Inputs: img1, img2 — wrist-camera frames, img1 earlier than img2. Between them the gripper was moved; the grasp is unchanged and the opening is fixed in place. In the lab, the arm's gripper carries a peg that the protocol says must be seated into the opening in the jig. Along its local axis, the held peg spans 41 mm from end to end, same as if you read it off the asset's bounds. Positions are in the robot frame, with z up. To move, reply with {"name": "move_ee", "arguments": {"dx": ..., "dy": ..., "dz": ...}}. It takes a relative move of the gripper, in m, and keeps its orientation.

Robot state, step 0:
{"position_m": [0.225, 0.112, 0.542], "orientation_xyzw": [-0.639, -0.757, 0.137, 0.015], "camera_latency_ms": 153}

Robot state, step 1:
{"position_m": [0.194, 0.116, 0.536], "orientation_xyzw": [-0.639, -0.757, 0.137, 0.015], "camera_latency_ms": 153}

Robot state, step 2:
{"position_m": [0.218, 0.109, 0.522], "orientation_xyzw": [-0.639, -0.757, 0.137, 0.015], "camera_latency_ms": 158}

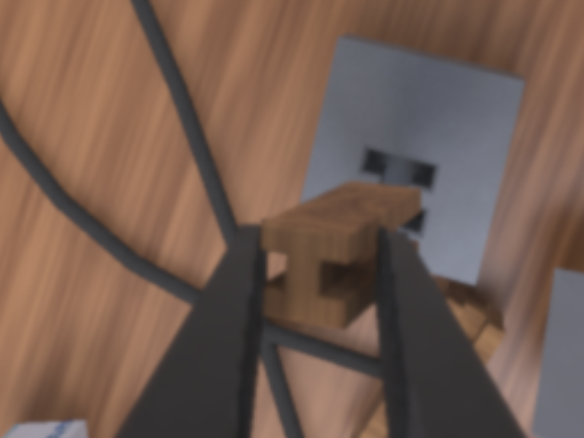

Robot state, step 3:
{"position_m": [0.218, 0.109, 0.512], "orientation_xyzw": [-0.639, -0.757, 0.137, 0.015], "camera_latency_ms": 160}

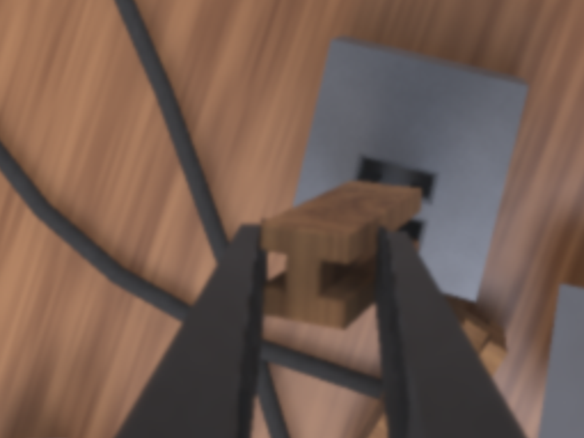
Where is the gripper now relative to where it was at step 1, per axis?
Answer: [0.024, -0.007, -0.024]
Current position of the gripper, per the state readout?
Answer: [0.218, 0.109, 0.512]
